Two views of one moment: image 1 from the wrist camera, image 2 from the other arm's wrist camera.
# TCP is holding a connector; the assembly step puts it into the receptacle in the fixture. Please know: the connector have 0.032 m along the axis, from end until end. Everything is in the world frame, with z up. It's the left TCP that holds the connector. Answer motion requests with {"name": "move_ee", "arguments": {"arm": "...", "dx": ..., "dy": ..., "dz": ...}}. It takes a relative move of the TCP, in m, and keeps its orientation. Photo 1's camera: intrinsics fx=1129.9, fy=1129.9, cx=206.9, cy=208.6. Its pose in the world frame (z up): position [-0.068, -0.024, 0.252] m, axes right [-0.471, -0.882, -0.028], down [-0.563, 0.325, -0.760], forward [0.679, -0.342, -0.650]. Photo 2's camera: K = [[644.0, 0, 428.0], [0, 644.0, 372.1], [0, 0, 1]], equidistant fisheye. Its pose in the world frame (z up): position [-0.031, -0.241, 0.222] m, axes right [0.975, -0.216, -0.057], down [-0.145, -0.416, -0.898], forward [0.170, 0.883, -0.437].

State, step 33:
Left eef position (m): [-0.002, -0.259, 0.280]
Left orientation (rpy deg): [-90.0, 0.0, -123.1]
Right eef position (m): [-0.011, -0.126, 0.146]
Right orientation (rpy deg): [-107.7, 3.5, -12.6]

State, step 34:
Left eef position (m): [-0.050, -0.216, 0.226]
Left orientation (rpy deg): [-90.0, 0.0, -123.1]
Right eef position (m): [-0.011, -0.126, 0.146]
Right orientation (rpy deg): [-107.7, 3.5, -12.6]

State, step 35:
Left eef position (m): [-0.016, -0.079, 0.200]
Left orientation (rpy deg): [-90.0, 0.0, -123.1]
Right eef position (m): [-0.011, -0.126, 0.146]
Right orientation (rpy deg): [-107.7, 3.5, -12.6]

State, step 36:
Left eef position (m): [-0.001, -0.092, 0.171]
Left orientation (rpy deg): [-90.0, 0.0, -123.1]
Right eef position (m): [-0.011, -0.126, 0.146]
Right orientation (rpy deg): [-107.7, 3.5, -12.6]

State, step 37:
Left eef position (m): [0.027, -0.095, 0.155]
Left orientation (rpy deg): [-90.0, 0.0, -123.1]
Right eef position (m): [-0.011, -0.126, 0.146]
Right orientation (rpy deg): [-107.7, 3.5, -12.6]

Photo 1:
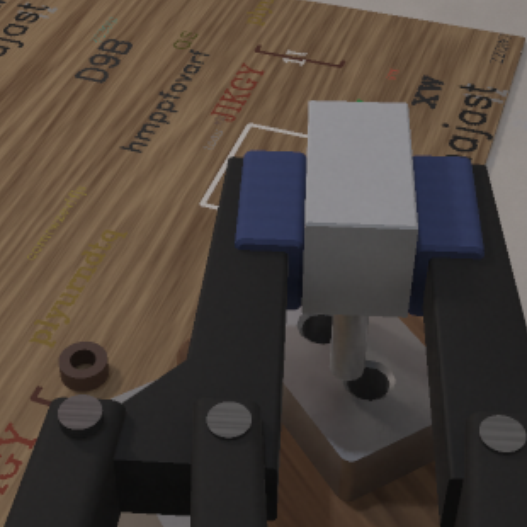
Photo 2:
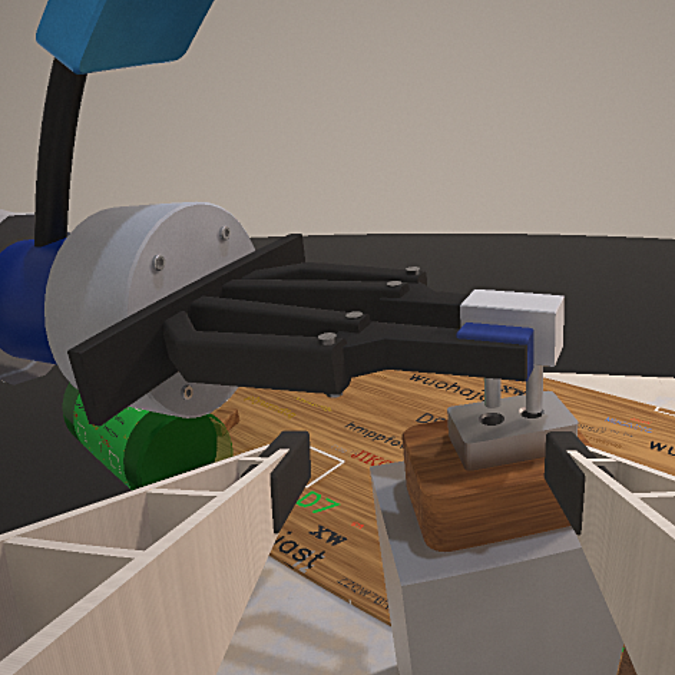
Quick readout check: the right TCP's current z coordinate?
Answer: 0.146
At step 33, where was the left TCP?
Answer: [-0.002, -0.259, 0.280]
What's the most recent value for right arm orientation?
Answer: [-107.7, 3.5, -12.6]
